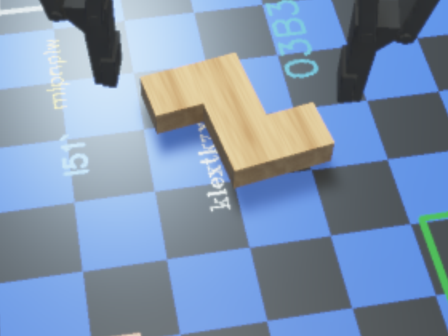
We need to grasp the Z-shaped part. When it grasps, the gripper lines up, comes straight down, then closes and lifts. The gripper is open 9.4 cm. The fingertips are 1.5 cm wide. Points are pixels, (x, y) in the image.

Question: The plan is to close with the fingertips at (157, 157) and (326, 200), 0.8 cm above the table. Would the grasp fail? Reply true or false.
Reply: true
